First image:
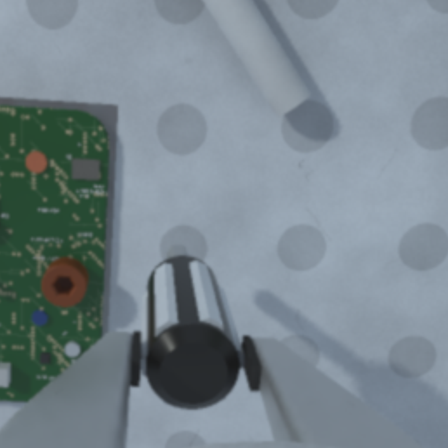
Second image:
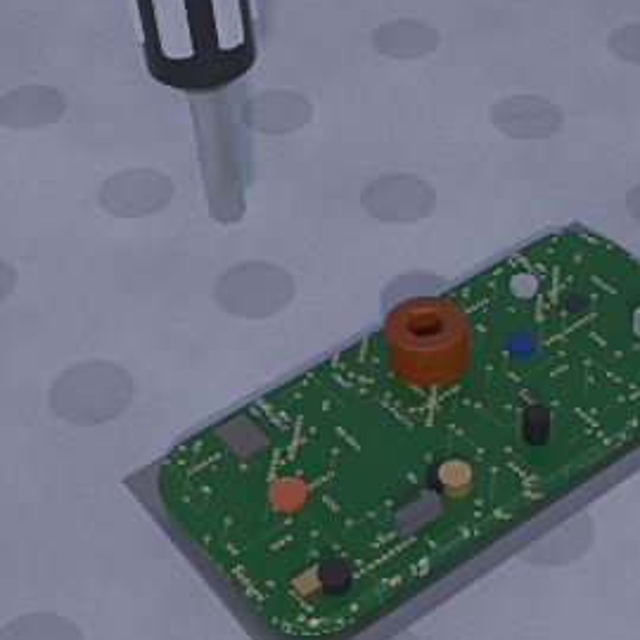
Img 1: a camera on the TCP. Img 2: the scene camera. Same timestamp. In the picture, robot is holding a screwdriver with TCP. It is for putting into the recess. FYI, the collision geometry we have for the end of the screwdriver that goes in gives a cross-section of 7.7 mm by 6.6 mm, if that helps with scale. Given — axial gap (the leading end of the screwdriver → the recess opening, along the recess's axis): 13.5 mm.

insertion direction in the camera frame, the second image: [0.06, 0.68, 0.73]
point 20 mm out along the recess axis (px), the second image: [421, 244]
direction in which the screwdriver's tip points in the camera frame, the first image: [0.01, -0.34, 0.94]
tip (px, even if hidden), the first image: [177, 253]
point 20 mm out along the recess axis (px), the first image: [56, 305]
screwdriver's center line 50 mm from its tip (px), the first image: [184, 305]
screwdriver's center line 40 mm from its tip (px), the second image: [199, 42]
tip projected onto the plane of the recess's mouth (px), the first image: [176, 243]
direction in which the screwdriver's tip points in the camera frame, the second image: [0.06, 0.68, 0.73]
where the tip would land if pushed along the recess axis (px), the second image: [237, 265]
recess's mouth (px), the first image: [63, 286]
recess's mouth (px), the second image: [425, 321]

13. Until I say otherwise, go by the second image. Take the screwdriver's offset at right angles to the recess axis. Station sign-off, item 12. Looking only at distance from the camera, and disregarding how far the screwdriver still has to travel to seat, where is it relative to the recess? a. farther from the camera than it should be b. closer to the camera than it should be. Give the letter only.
a
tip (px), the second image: [228, 214]

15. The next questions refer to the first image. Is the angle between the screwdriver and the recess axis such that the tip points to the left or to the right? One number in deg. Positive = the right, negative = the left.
0
